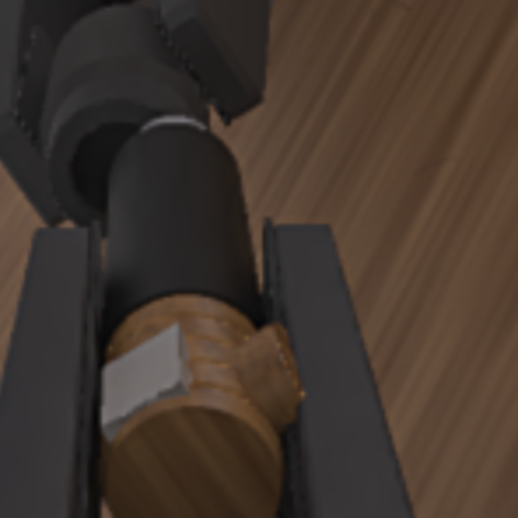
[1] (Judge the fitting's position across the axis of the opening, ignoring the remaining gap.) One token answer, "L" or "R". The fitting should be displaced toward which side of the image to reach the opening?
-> L
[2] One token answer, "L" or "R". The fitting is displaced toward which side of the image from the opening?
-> R
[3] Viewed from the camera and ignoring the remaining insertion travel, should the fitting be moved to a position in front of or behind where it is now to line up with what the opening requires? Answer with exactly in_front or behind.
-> behind
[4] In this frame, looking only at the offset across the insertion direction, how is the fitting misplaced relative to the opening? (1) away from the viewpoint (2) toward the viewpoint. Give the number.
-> 2
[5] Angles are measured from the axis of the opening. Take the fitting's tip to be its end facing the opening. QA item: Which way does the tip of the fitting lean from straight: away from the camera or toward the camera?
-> The tip leans 2° away from the camera.
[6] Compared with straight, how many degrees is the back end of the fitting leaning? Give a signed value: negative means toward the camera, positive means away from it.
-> -2°
